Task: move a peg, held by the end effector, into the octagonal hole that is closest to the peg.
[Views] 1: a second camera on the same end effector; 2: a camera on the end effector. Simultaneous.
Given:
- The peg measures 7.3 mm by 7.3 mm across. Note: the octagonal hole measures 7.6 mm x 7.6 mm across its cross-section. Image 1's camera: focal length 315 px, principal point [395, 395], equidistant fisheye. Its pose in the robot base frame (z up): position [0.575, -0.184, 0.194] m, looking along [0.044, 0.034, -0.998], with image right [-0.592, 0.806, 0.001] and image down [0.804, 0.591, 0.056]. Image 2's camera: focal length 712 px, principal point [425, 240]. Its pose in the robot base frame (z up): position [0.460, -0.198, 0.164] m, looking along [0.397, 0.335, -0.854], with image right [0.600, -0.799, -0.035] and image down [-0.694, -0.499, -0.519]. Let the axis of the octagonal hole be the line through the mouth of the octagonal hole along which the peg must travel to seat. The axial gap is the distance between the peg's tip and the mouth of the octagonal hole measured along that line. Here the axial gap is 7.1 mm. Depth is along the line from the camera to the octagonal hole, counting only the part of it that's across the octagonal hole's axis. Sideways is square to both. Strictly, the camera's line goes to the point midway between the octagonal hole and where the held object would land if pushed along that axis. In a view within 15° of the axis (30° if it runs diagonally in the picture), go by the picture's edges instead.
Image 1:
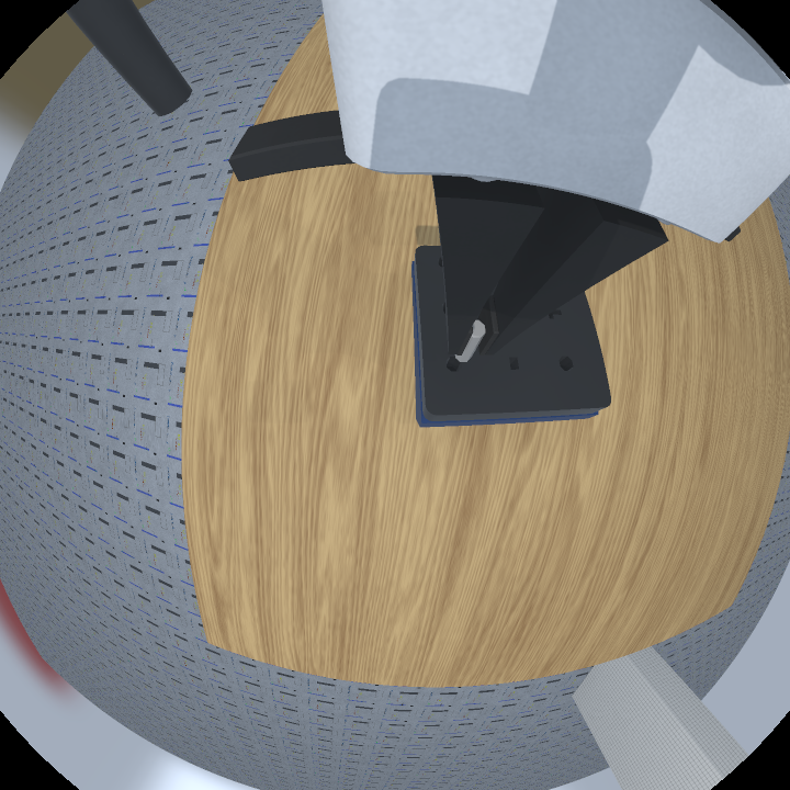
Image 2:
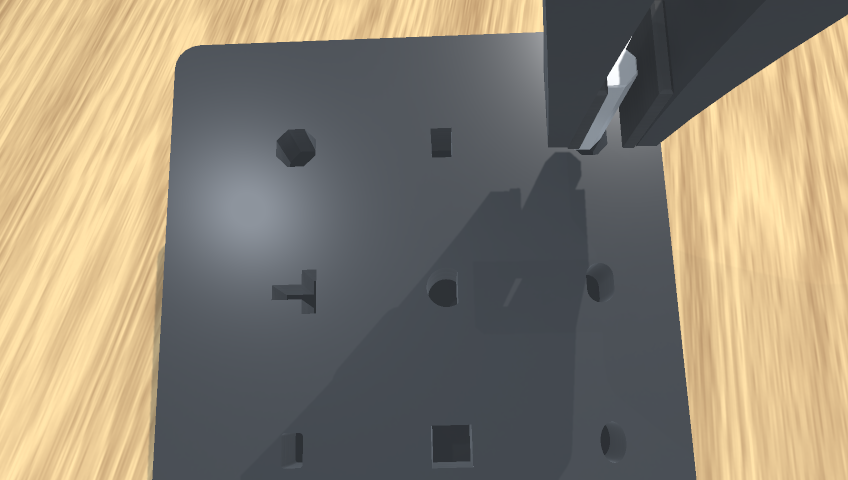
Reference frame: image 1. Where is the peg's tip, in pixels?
[462, 354]

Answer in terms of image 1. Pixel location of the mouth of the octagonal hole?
[454, 363]

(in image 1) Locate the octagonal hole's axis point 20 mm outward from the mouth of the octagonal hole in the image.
[462, 346]

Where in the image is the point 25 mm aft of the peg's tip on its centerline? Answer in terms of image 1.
[474, 330]

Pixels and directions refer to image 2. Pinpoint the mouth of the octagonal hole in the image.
[588, 137]

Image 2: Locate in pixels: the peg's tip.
[580, 132]

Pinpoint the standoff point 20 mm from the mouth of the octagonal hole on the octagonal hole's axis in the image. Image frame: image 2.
[610, 96]

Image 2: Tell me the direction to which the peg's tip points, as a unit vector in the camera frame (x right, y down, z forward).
[0.02, 0.24, 0.97]

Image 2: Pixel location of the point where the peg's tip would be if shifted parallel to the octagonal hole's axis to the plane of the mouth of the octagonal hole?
[574, 145]

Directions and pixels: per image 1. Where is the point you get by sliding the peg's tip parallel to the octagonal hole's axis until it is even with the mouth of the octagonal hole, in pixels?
[459, 360]

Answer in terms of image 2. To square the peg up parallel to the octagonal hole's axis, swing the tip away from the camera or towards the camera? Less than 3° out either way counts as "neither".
neither

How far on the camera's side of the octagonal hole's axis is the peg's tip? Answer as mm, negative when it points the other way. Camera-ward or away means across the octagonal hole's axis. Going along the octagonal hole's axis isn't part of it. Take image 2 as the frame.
2.9

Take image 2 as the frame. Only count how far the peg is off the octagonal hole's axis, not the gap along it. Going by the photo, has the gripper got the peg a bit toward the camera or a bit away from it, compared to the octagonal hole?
A bit toward the camera, 2.9 mm.
